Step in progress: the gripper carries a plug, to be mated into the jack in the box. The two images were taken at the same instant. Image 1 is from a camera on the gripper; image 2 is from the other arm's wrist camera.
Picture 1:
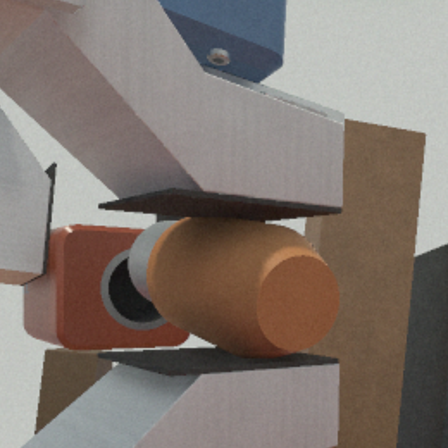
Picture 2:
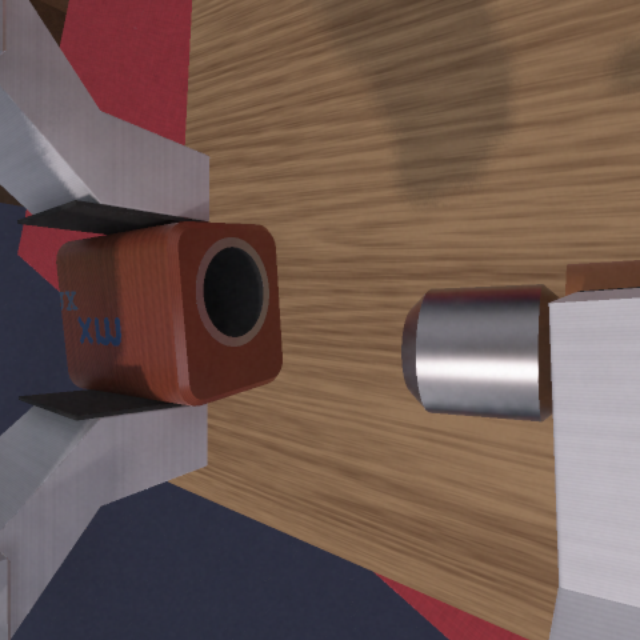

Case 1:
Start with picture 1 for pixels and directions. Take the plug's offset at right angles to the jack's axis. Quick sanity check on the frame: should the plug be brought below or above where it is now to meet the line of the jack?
Below
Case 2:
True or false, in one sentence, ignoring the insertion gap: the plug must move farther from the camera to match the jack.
True, it must move farther from the camera.
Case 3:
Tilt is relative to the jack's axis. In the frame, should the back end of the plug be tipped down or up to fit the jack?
up
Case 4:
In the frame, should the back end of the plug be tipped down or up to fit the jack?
up
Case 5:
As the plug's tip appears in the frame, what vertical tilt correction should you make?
Tip tilted down
